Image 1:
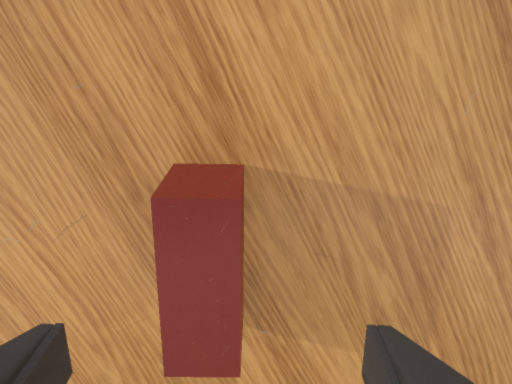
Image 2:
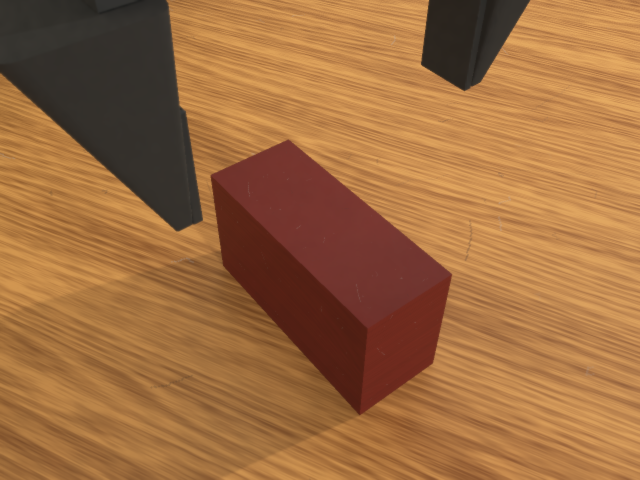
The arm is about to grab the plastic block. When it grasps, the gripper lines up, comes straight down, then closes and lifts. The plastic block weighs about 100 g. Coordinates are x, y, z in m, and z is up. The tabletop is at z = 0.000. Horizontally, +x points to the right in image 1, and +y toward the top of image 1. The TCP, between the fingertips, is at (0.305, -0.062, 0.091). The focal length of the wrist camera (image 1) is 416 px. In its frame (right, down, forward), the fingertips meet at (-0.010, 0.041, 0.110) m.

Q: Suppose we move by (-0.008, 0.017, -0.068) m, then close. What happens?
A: It's held firmly, and lifts cleanly.
